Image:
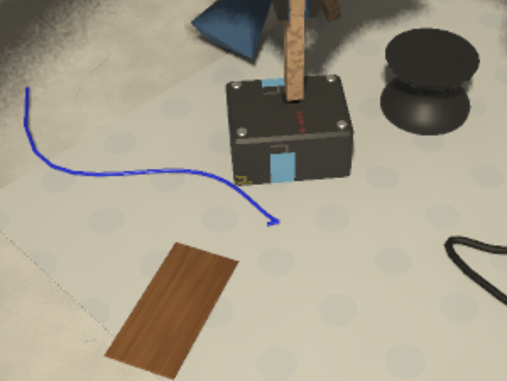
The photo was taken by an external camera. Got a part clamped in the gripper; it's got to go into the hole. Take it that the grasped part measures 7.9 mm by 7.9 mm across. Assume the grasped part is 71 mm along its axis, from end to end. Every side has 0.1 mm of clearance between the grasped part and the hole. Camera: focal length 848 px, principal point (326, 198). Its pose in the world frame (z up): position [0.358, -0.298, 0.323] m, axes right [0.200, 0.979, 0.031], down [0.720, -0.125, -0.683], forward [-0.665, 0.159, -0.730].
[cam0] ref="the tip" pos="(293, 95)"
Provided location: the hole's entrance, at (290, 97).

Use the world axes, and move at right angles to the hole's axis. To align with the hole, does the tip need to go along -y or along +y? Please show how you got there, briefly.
Move right ≈ -1.5 mm, along [0.18, 0.98, 0.00]
Move to the far side ≈ -0.2 mm, along [-0.98, 0.18, 0.00]
y: -1.5 × 0.98 + -0.2 × 0.18 = -1.5 mm
Answer: -y
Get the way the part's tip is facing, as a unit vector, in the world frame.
[0.00, 0.00, -1.00]
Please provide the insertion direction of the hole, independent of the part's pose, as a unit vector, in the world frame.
[0.00, 0.00, -1.00]
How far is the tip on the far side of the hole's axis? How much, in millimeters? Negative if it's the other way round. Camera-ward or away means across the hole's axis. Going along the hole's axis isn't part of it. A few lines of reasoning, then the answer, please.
Tip at (293, 95), hole at (290, 97)
Gap along the axis ≈ 1.7 mm
Pushed straight in, it lands at (293, 97)
Its miss has a component of 0.3 px to the far side
Scale that way ≈ 1.32 px/mm
Offset = 0.3 / 1.32 = 0.2 mm
Answer: 0.2
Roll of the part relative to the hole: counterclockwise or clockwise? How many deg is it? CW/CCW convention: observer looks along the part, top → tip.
Can't tell exactly from this view: somewhere between 11 degrees clockwise and 27 degrees counterclockwise. A closer look or another angle would help.
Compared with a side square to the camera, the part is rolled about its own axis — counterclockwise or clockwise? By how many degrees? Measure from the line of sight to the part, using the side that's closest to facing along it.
Can't tell exactly from this view: probably between 4 degrees clockwise and 34 degrees counterclockwise. I'd look again from closer, or from another side.
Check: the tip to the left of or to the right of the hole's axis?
Right
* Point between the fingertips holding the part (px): (294, 9)
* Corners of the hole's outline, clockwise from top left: (281, 93), (297, 92), (299, 102), (283, 103)
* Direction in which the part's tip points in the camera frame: [-0.03, 0.68, 0.73]
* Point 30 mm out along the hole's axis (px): (290, 48)
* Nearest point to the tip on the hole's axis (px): (290, 95)
